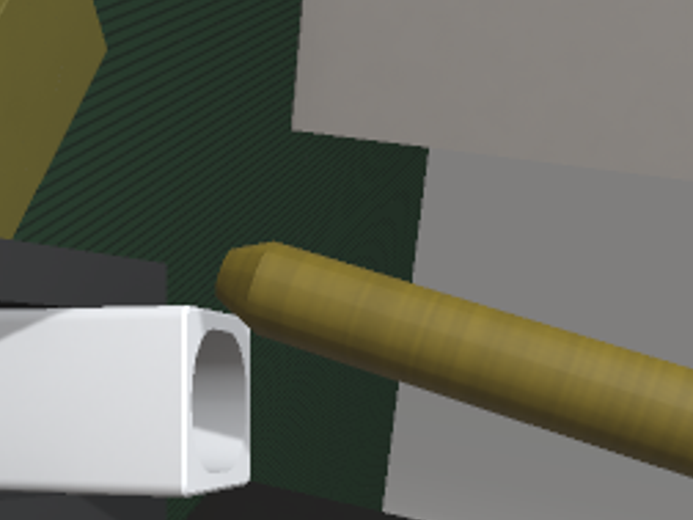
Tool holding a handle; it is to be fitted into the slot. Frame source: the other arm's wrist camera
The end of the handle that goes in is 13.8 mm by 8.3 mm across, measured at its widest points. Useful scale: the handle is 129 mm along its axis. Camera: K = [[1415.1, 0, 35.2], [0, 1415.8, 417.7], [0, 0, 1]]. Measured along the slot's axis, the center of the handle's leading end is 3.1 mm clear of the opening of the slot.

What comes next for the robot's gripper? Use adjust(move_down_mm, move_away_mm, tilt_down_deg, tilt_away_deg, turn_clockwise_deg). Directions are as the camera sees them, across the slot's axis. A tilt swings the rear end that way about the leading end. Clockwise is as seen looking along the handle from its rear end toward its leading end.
adjust(12.5, 7.5, -19, -2, -9)

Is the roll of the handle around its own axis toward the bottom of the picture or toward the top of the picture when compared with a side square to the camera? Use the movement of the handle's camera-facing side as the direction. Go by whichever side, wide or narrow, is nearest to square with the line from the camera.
up
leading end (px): (228, 277)
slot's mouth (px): (220, 401)
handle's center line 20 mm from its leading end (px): (426, 340)
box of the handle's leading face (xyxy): [215, 248, 241, 304]
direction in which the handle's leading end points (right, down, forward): [-0.88, -0.33, 0.34]
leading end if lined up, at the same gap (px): (249, 401)
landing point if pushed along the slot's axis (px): (198, 278)
